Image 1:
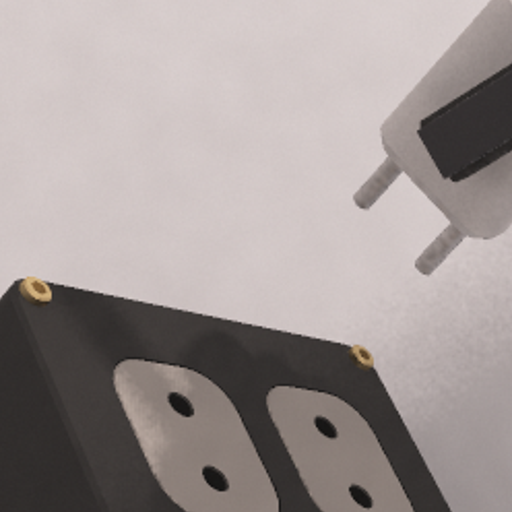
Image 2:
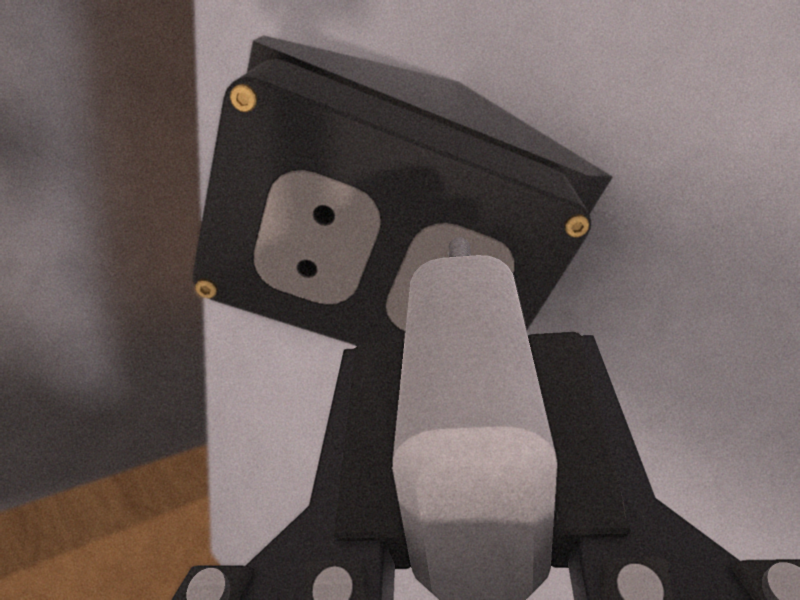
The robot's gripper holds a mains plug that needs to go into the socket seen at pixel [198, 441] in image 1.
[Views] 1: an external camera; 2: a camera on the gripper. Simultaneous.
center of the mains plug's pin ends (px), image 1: (390, 236)
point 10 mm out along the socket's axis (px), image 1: (227, 409)
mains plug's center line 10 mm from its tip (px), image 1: (420, 203)
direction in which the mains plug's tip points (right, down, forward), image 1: [-0.62, 0.64, 0.45]
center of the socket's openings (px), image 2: (315, 242)
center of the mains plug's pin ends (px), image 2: (461, 285)
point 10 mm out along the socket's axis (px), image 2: (309, 259)
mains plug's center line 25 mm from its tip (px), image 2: (466, 358)
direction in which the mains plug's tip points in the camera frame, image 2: [0.06, -0.54, 0.84]
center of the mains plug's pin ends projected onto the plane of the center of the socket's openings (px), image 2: (452, 206)
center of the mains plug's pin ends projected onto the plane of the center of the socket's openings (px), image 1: (266, 365)

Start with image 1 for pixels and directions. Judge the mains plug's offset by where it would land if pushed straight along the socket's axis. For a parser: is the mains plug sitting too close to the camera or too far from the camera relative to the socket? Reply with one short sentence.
It is too far from the camera.

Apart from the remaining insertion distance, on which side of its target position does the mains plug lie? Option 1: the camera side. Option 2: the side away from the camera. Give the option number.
2

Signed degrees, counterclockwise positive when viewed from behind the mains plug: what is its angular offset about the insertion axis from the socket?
+27.3

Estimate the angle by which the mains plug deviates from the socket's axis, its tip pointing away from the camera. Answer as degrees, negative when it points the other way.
1.2

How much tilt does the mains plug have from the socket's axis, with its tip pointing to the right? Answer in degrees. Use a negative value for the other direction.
1.2

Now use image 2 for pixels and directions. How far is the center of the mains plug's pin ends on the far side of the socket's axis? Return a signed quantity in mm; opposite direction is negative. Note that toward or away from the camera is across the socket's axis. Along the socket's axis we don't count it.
-19

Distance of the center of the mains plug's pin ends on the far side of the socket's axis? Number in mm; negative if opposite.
-19
